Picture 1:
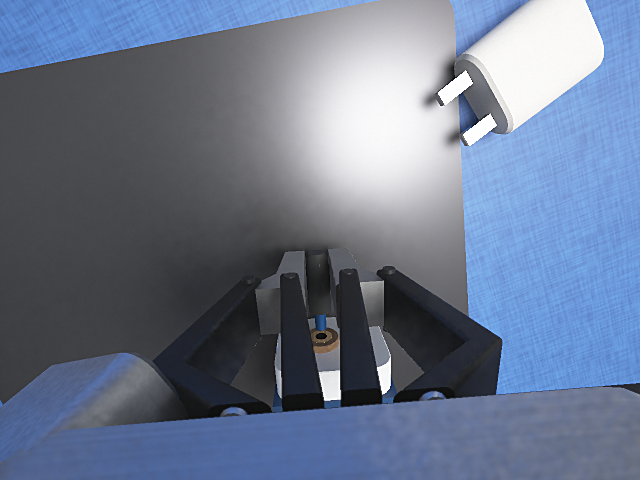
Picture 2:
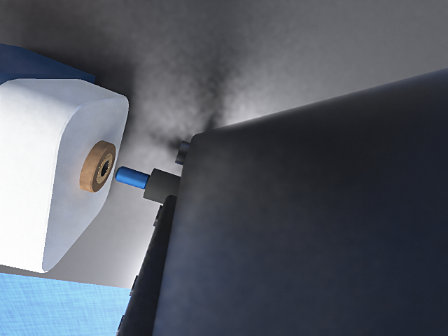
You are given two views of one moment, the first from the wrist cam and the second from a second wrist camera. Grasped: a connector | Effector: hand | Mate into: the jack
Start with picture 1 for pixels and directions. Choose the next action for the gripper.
It's lined up and straight, so slide it straight in.
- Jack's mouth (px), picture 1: (321, 336)
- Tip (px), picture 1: (321, 328)
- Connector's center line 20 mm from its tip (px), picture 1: (319, 292)
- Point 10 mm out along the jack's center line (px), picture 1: (320, 318)
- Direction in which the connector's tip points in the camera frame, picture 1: [0.05, 0.96, 0.29]
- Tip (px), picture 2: (117, 172)
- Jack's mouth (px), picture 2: (105, 168)
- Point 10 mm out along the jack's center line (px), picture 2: (134, 177)
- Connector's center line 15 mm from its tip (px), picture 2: (160, 186)
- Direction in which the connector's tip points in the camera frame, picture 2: [-0.92, -0.33, -0.19]
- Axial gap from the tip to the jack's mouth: 4 mm
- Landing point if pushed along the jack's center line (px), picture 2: (104, 168)
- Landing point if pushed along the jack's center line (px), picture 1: (321, 336)
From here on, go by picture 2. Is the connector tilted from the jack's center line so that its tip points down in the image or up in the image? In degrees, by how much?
0.3° up
